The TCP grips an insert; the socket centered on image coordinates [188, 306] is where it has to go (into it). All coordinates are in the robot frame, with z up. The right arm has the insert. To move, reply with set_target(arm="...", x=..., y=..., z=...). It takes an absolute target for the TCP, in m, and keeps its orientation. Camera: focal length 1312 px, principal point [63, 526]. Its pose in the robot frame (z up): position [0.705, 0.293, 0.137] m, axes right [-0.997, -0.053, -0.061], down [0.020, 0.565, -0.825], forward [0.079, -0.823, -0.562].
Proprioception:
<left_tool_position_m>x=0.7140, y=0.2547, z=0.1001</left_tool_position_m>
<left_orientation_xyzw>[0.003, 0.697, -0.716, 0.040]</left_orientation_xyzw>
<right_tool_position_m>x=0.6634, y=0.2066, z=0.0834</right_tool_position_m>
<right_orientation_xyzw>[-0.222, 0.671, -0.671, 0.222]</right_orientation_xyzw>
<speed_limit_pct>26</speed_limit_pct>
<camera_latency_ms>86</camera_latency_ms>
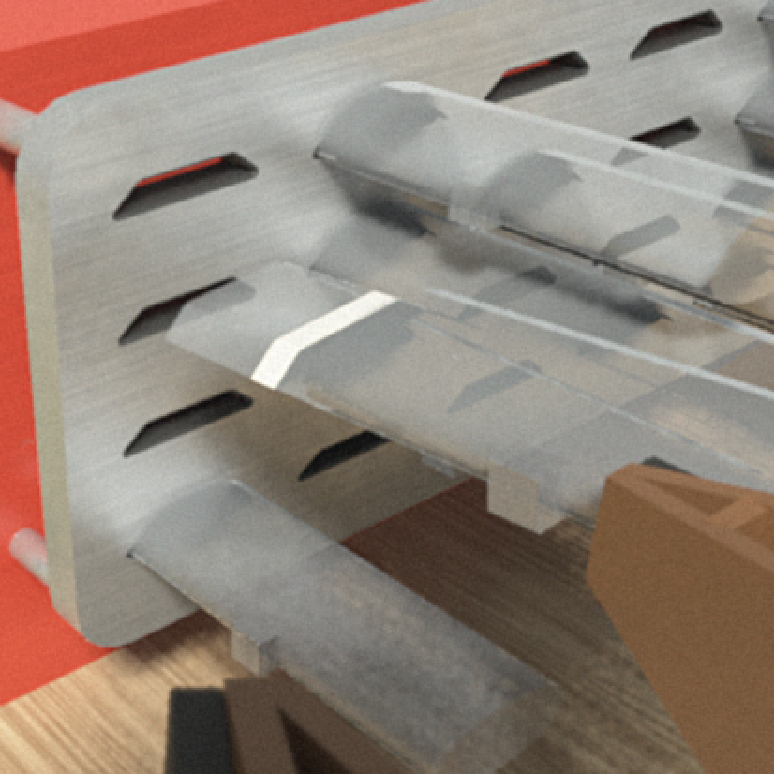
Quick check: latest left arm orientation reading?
[0.003, 0.697, -0.716, 0.040]
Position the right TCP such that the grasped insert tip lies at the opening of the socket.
set_target(arm="right", x=0.6678, y=0.1921, z=0.0753)
